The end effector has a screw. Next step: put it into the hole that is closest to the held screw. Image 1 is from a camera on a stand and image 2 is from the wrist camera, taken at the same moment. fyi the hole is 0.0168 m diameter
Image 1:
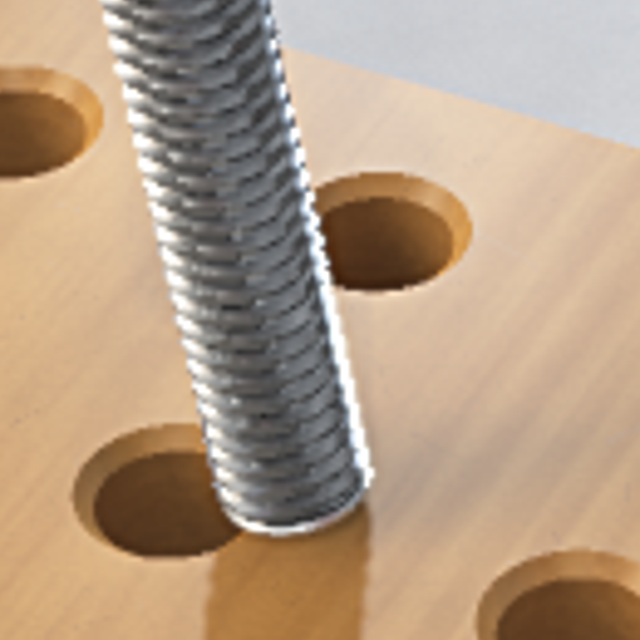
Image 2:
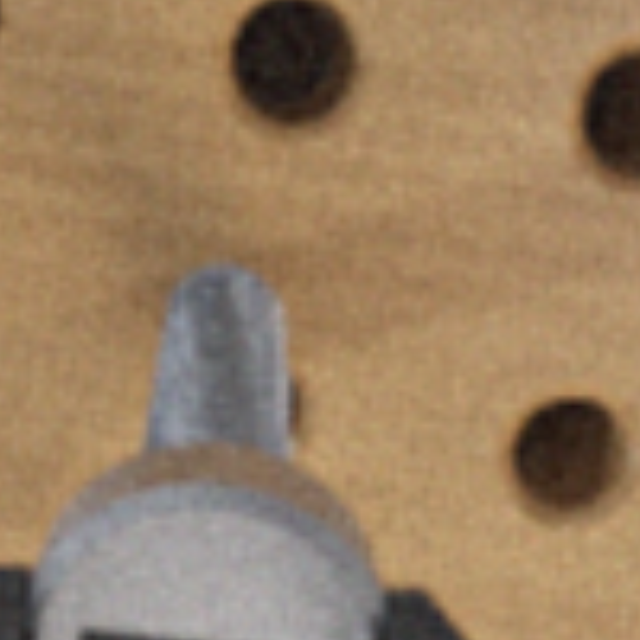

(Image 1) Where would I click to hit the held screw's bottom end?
(295, 491)
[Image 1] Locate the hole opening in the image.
(173, 490)
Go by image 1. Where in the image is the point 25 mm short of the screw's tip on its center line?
(252, 298)
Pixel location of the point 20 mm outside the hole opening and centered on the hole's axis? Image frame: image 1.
(158, 342)
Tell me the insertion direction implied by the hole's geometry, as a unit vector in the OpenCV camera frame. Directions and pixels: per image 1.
[0.00, 0.70, 0.71]
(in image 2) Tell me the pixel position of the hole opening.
(242, 411)
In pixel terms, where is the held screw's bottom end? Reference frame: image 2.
(224, 320)
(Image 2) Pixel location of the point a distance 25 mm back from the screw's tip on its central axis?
(220, 383)
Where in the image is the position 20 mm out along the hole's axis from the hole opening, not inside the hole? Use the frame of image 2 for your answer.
(242, 447)
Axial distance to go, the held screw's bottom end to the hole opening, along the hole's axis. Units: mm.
1 mm
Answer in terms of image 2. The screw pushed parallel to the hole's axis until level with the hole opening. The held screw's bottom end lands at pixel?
(224, 319)
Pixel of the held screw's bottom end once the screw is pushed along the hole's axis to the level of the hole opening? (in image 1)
(296, 498)
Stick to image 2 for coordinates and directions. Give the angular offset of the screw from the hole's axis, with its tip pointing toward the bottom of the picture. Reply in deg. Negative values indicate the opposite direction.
-7
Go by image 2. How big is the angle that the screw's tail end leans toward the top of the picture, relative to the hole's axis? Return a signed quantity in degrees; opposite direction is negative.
-7
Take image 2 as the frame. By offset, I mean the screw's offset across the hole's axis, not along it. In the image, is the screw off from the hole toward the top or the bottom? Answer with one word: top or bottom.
top
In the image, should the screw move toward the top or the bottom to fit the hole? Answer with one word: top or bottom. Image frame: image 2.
bottom
